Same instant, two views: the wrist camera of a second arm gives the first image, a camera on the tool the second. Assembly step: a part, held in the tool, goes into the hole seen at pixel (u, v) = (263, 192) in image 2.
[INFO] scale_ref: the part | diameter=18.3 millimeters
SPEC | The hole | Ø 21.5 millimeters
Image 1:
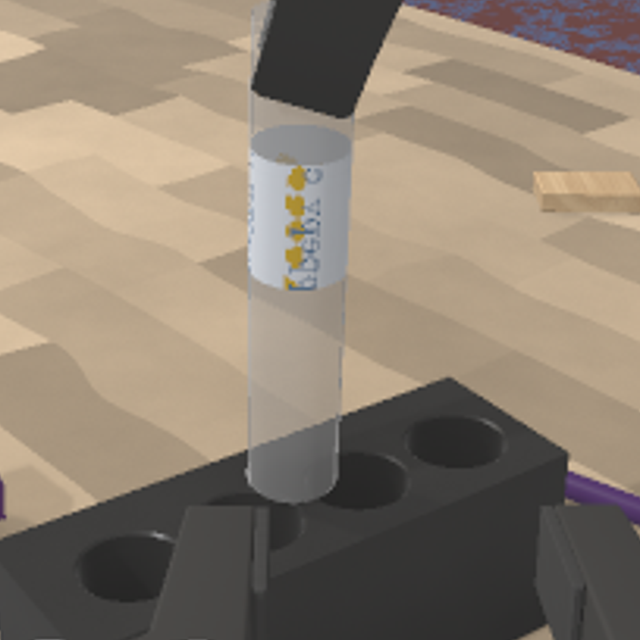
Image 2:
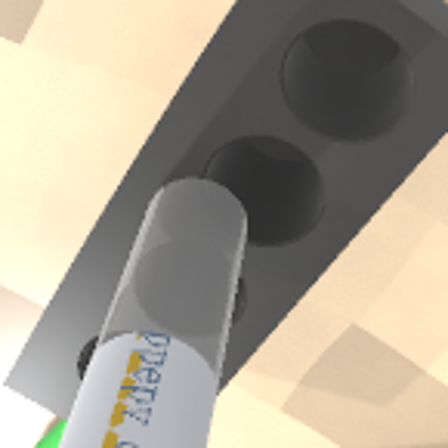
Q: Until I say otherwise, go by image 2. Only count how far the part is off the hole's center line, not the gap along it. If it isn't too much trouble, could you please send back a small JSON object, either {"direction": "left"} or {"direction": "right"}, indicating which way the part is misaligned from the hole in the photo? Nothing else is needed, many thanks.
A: {"direction": "left"}

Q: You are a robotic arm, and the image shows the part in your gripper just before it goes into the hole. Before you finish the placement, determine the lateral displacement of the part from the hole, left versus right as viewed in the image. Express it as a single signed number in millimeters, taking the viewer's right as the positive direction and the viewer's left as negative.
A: -9.2 mm

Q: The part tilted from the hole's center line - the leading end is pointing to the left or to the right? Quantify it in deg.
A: 4° left

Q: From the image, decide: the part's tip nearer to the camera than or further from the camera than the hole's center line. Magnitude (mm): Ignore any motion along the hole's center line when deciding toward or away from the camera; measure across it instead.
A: 9.7 mm further

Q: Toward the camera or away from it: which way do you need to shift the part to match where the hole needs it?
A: Toward

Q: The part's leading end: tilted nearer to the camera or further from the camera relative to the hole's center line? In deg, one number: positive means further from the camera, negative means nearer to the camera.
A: -2

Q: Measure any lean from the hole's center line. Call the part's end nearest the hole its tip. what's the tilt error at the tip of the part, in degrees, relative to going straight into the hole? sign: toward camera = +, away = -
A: +2°
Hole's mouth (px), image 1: [357, 478]
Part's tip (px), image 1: [291, 478]
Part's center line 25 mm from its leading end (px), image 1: [294, 376]
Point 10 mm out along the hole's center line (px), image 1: [357, 437]
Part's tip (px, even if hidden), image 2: [197, 219]
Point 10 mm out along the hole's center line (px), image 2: [256, 215]
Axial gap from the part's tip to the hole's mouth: 0.7 mm
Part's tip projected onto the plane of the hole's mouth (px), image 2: [198, 218]
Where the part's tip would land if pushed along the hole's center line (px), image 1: [291, 481]
